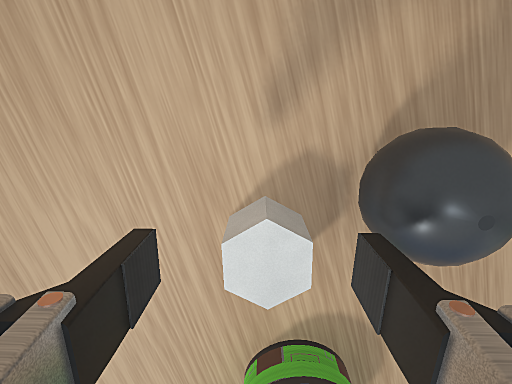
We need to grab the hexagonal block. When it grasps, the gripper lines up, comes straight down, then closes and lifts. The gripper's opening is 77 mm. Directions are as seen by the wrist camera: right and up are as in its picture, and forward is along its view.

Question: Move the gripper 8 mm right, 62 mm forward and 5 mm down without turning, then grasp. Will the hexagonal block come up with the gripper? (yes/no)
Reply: yes
